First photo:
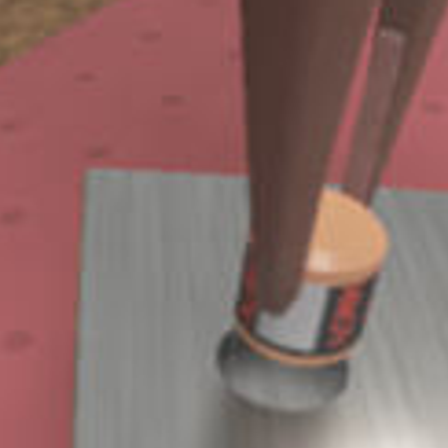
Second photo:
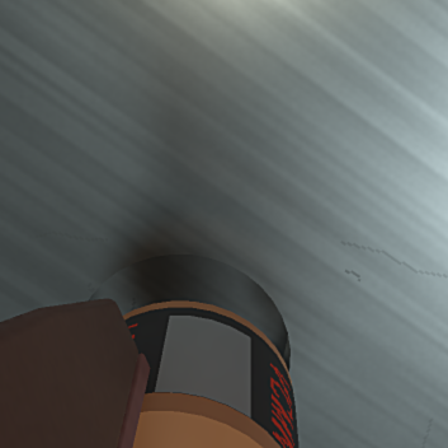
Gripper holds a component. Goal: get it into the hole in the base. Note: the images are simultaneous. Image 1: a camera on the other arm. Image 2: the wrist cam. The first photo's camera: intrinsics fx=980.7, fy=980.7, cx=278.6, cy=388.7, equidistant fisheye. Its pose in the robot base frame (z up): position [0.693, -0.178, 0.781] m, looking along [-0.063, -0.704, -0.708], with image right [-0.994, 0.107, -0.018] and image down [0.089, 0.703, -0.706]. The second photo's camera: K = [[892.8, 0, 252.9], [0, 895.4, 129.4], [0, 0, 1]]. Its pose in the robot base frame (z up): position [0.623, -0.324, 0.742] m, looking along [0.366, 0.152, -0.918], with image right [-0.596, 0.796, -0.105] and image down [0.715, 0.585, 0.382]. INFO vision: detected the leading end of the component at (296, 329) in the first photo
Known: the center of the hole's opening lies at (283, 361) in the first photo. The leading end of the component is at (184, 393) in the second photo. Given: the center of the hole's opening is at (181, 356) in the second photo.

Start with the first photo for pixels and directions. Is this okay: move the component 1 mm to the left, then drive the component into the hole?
Yes. It's already straight, so go ahead.
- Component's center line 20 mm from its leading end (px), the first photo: (318, 232)
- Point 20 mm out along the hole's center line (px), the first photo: (303, 270)
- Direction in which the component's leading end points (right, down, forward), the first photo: [-0.16, 0.71, 0.68]
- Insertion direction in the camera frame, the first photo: [-0.16, 0.71, 0.68]
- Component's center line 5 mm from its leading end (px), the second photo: (180, 421)
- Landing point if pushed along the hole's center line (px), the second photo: (189, 353)
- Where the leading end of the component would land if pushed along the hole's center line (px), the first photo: (288, 364)
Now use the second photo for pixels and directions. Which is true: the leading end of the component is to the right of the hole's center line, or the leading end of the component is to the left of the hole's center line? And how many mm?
Right, 1 mm
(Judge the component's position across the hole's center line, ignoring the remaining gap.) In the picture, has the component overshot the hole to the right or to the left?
It has overshot to the right.
